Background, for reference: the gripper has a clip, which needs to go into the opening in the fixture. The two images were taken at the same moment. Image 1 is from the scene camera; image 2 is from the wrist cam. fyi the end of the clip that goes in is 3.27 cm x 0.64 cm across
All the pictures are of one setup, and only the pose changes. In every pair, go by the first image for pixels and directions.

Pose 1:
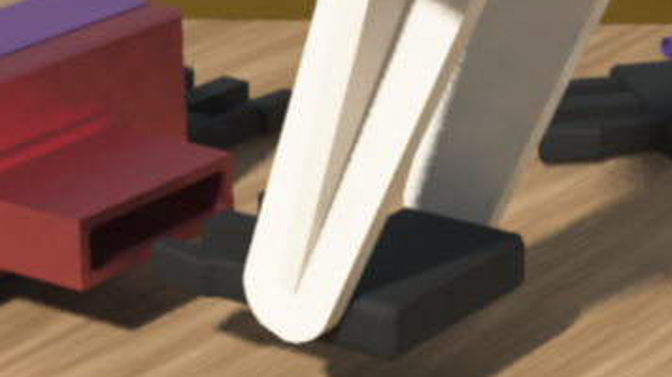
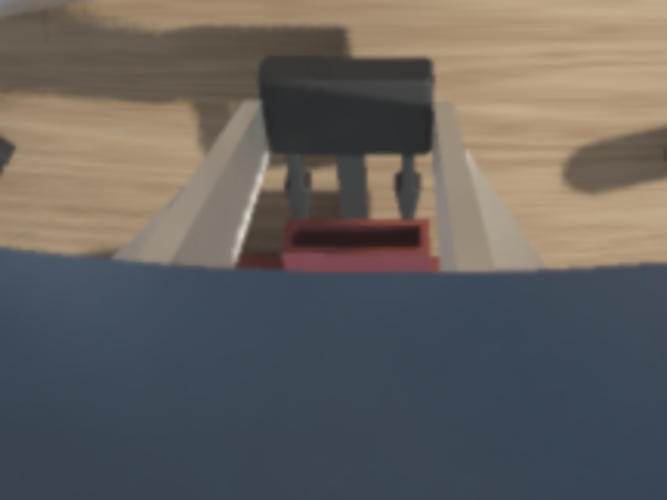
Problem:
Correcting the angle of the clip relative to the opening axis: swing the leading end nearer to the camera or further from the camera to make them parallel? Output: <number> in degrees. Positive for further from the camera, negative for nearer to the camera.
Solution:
0
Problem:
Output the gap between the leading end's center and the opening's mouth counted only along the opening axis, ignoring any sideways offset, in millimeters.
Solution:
10.9

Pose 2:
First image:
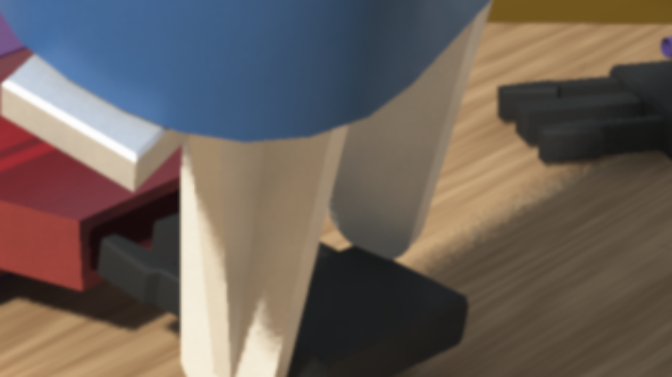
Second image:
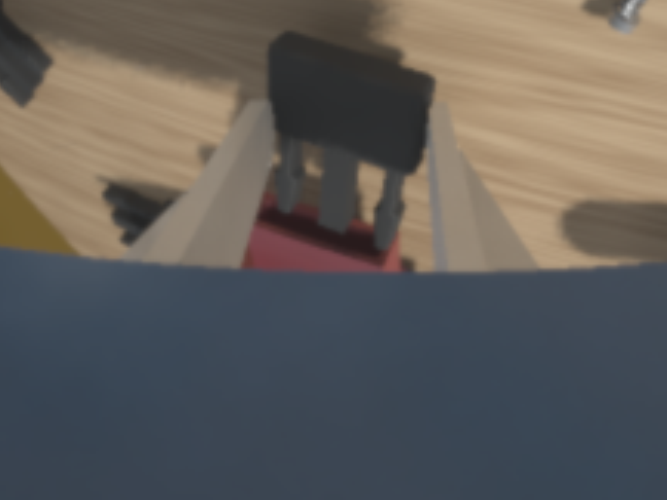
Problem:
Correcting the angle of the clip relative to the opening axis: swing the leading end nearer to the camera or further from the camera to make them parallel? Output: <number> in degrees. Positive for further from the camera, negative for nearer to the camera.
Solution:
2
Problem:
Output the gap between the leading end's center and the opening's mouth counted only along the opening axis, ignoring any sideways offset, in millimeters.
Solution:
4.9

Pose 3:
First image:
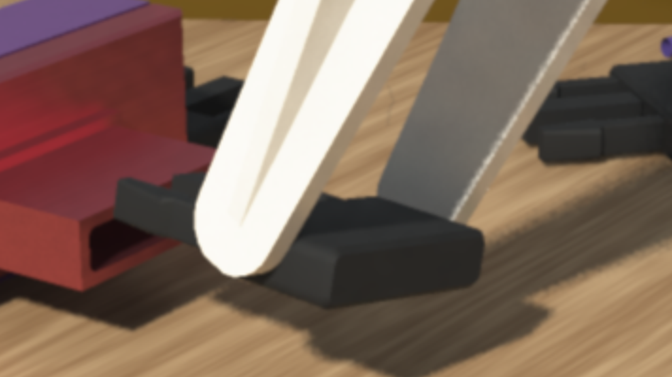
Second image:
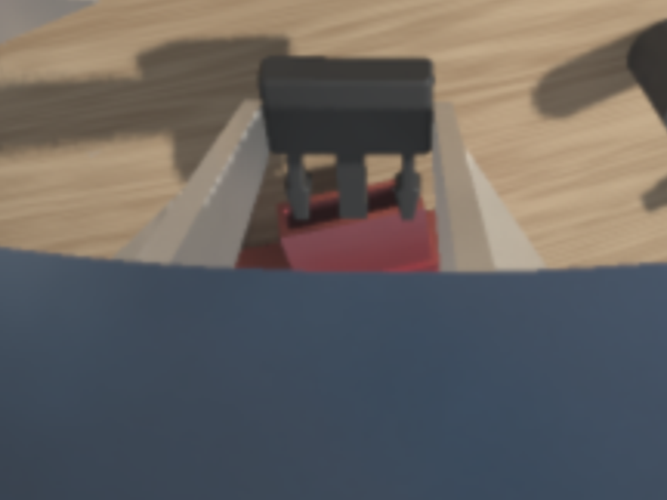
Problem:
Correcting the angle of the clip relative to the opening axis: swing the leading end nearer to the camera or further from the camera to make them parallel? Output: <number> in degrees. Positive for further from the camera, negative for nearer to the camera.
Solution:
-5
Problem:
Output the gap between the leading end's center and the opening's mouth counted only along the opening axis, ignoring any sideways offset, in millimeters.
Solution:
6.0

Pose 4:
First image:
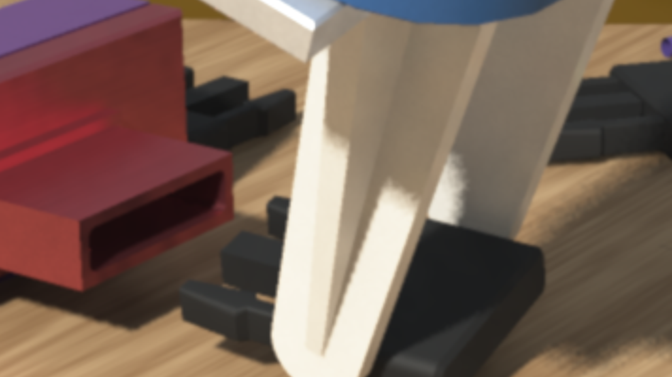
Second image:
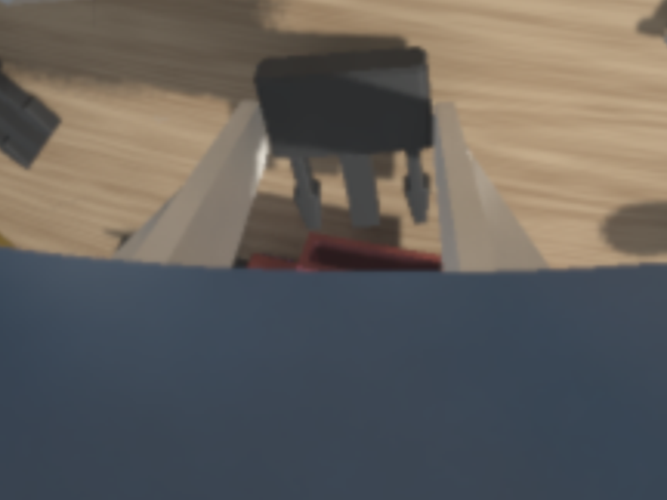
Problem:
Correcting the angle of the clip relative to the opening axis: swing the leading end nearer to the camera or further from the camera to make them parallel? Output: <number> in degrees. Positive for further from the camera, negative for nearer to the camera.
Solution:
8
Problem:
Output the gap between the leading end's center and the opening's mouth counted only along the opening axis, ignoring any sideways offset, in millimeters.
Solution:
11.9

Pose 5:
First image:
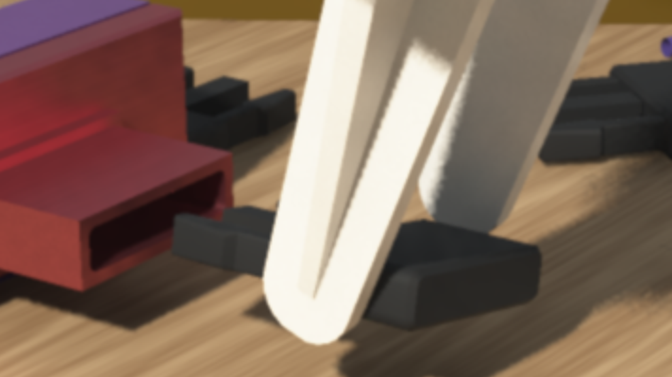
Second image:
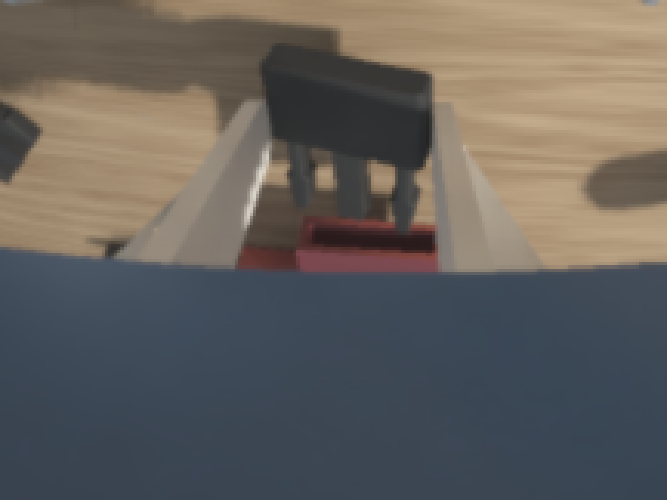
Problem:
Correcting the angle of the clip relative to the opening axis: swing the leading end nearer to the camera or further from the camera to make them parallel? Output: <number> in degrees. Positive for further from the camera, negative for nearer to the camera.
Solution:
0
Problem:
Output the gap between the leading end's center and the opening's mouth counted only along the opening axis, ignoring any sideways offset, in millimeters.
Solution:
11.5

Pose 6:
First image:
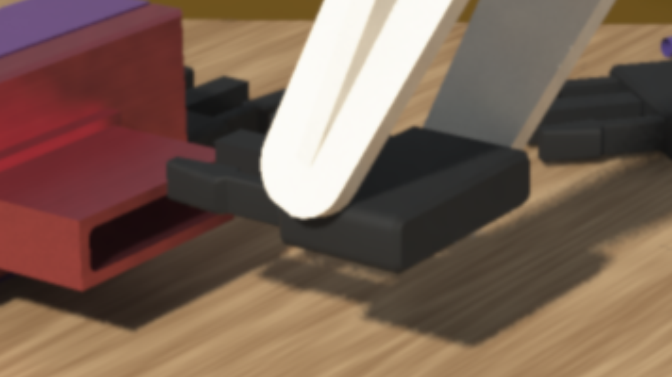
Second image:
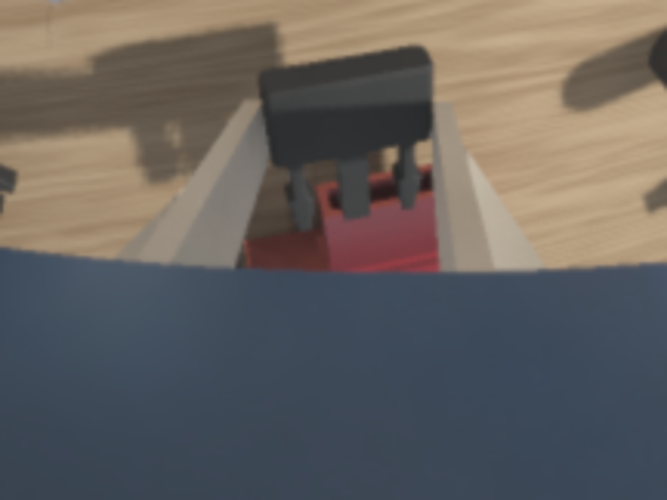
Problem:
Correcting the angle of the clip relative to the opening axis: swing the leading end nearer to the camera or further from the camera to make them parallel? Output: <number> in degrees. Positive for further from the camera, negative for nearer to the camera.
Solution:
-1
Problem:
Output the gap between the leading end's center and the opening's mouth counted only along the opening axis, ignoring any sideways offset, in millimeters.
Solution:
4.9
